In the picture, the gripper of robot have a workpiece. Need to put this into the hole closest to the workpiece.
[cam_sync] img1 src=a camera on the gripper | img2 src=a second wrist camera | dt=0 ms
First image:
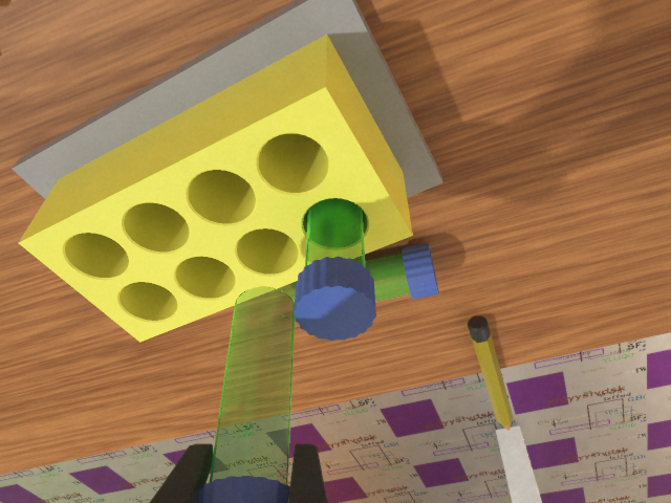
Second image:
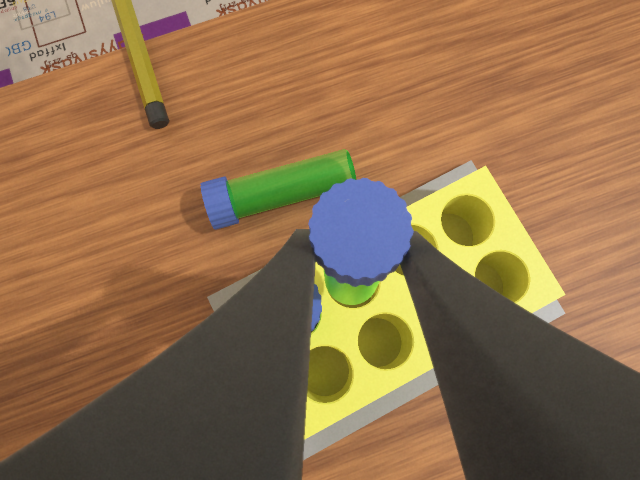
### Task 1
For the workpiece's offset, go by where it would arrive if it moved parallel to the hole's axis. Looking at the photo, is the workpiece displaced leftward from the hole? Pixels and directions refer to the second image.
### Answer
Yes

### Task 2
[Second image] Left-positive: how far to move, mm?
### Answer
-2 mm

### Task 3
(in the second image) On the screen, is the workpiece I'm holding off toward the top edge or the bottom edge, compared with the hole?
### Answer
bottom

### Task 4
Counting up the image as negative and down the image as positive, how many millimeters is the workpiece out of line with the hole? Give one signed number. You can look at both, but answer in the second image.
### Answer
+3 mm

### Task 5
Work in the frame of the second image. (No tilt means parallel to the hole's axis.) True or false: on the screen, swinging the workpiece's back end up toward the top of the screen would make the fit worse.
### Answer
True
